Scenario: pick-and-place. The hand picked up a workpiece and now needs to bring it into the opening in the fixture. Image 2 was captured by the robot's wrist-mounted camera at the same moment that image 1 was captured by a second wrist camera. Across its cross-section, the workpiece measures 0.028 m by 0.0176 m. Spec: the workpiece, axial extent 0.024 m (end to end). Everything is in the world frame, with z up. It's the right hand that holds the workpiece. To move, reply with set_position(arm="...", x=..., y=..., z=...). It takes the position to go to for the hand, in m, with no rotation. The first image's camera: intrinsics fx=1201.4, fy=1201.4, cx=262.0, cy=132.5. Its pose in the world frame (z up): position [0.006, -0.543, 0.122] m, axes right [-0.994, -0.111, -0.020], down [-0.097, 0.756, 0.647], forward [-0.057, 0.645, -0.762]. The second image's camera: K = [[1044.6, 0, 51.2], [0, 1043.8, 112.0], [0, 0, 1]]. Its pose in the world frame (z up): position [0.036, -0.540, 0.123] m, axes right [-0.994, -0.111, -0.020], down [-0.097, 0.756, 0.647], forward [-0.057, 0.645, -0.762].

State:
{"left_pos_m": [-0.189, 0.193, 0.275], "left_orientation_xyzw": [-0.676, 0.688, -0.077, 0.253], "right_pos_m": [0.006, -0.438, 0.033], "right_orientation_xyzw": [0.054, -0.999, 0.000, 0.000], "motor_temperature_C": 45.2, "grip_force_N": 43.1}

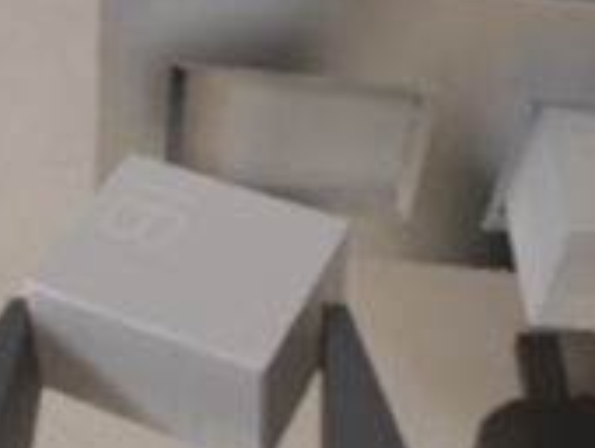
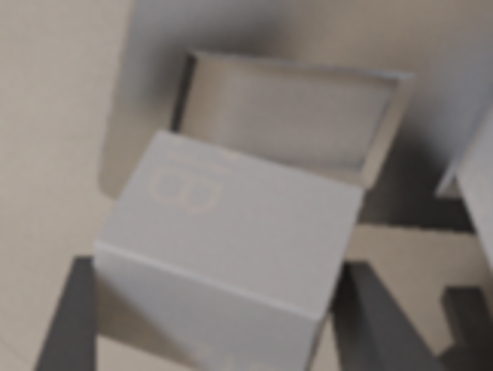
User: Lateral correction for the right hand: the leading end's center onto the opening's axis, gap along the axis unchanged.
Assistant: set_position(arm="right", x=-0.001, y=-0.440, z=0.033)
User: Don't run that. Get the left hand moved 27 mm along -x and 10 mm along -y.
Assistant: set_position(arm="left", x=-0.216, y=0.183, z=0.275)
